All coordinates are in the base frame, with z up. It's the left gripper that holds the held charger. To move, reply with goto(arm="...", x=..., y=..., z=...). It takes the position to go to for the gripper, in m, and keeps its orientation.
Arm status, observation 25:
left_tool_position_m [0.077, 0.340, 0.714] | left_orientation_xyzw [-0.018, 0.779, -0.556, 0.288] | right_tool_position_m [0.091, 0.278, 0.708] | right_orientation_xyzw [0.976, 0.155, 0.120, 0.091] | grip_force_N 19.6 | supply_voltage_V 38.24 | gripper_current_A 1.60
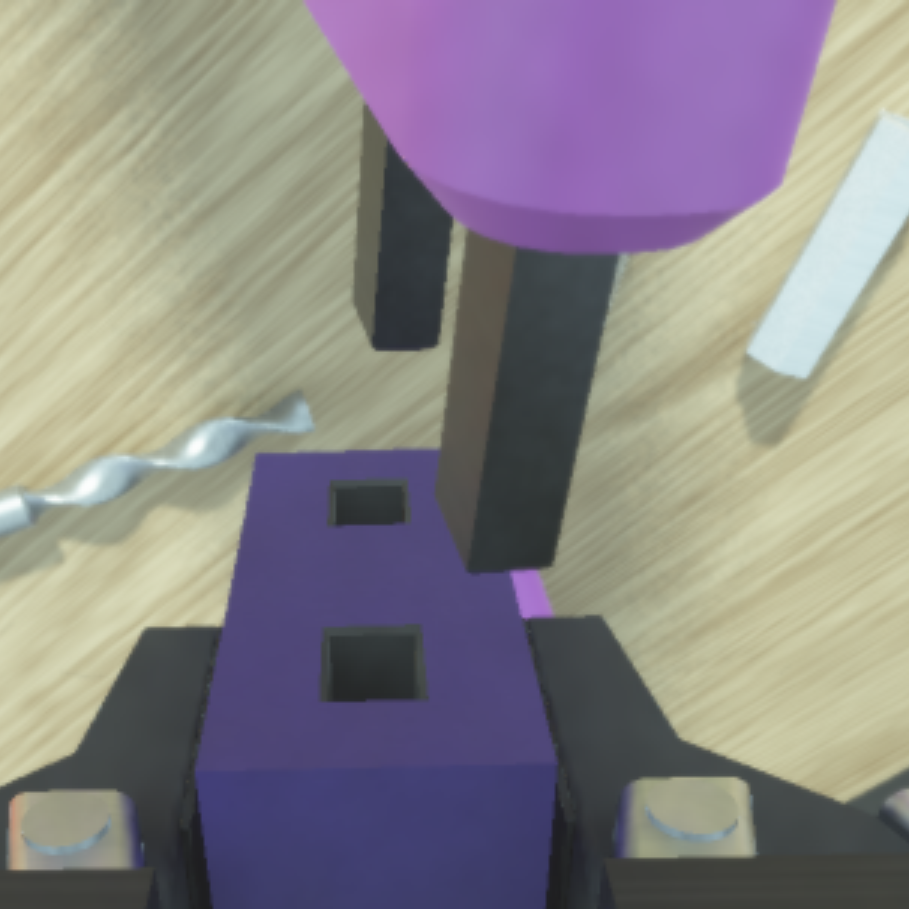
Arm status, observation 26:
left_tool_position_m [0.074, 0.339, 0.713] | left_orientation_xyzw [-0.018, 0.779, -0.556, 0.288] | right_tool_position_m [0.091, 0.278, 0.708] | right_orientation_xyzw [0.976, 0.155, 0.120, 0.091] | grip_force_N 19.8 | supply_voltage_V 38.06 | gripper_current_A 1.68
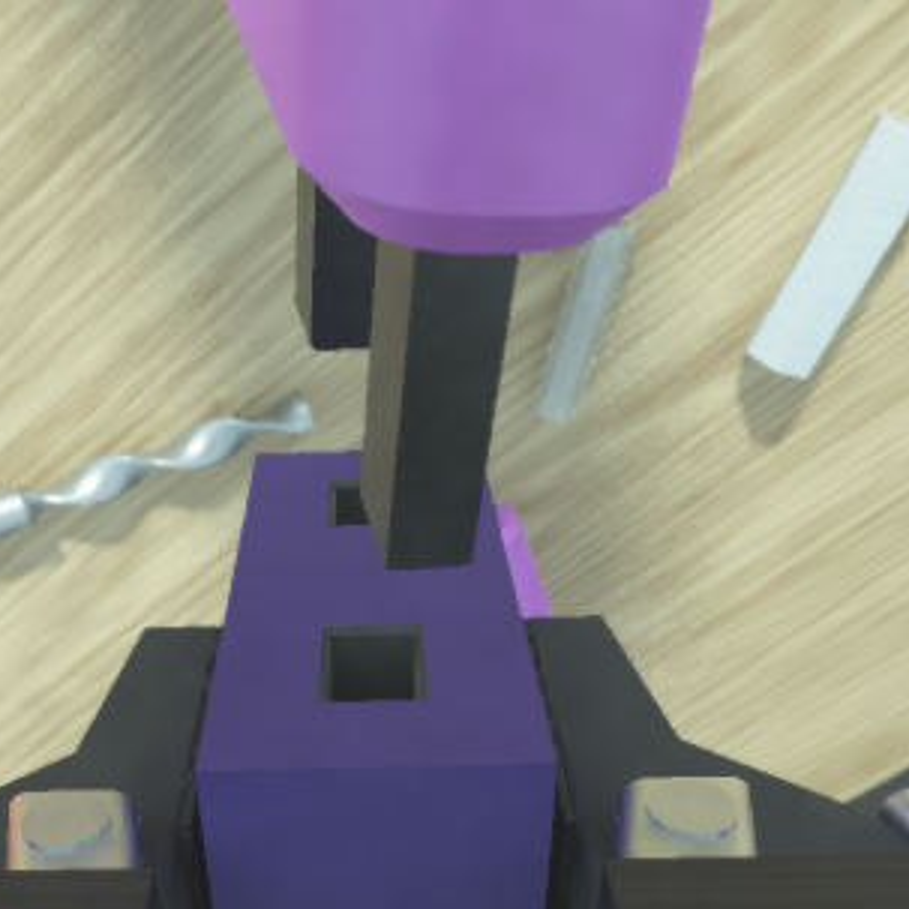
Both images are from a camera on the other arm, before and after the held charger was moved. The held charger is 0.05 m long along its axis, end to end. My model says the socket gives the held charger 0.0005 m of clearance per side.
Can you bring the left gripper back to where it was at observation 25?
goto(arm="left", x=0.077, y=0.340, z=0.714)
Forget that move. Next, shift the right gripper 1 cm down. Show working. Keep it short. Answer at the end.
Now at [0.091, 0.278, 0.708]
Move by [0.000, 0.000, -0.010]
x: 0.091 + 0.000 = 0.091
y: 0.278 + 0.000 = 0.278
z: 0.708 - 0.010 = 0.698
So: goto(arm="right", x=0.091, y=0.278, z=0.698)
